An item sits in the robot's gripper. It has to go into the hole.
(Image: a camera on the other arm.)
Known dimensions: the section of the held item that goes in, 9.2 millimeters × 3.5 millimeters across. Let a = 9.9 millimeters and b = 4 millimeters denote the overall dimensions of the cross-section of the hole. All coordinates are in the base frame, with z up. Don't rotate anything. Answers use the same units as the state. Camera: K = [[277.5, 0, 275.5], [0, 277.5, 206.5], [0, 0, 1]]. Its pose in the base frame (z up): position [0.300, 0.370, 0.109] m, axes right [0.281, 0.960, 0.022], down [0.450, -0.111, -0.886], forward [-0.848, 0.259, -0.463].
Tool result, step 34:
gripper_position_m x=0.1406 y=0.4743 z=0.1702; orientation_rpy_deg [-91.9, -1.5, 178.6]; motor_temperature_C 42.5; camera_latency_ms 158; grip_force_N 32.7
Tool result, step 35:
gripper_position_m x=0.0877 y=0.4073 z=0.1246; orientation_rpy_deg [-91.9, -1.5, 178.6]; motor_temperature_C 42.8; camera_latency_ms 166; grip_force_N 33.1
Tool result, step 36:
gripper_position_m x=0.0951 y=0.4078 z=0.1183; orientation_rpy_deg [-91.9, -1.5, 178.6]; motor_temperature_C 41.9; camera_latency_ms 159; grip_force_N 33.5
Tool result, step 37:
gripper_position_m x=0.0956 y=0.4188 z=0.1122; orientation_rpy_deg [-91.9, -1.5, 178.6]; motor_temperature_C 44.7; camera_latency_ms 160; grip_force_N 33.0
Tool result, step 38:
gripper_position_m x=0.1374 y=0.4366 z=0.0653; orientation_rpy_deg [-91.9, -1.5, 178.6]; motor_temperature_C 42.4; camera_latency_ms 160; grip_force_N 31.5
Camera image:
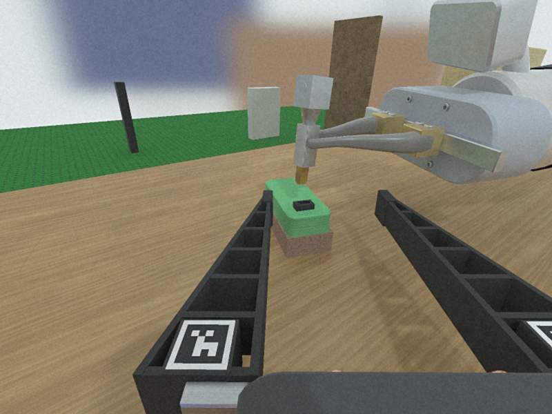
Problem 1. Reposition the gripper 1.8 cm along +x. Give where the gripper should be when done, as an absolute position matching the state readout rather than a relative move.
x=0.1554 y=0.4366 z=0.0653
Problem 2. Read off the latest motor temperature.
42.4 C
